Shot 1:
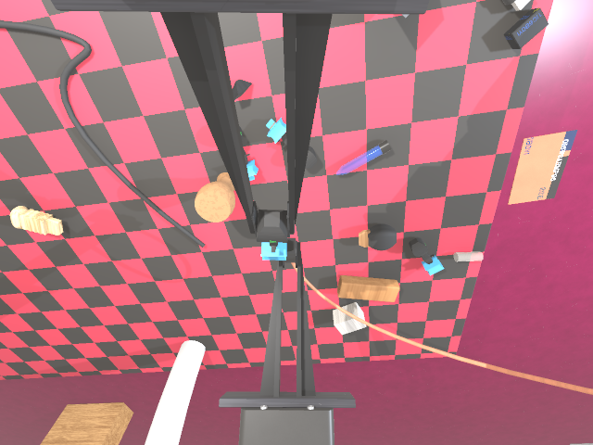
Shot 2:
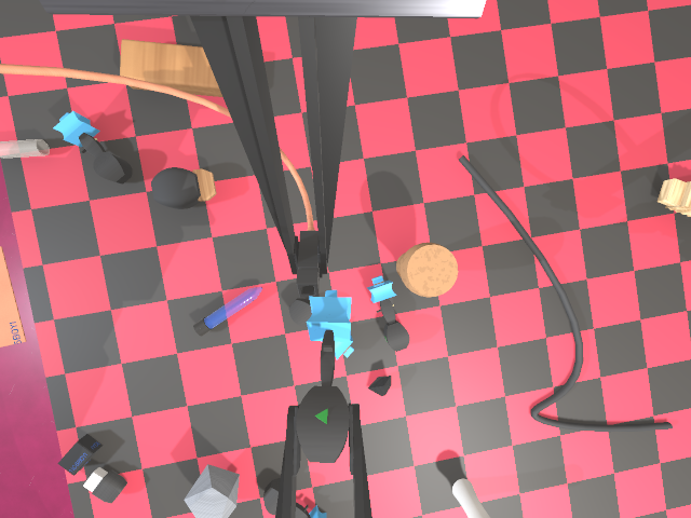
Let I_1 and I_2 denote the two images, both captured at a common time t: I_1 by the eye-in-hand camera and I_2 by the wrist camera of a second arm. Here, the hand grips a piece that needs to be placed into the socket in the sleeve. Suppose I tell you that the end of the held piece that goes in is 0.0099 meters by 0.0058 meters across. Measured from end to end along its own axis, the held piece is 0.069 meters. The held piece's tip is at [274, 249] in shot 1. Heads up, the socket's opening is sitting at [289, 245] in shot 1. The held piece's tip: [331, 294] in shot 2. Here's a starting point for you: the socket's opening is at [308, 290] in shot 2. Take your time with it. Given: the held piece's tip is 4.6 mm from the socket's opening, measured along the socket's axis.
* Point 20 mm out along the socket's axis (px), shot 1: [289, 238]
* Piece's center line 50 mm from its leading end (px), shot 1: [273, 229]
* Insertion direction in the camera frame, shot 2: [-0.03, -0.83, 0.56]
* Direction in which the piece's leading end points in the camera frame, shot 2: [0.02, -0.81, 0.58]
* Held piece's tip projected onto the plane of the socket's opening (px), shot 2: [331, 286]
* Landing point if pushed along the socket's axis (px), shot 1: [275, 250]

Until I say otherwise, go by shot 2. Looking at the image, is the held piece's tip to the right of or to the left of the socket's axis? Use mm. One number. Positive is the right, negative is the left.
+11.7

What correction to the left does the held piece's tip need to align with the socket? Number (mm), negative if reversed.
+11.7

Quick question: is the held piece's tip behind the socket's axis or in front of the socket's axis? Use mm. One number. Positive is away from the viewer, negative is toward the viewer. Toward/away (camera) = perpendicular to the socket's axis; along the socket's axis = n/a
-5.3

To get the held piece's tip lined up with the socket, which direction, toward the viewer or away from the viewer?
Away

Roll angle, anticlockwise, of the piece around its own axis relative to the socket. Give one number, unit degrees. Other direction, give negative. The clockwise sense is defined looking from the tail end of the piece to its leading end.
0.0

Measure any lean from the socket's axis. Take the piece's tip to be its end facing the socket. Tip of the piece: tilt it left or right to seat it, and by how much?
Left by 2.9°

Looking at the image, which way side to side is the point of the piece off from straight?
Right
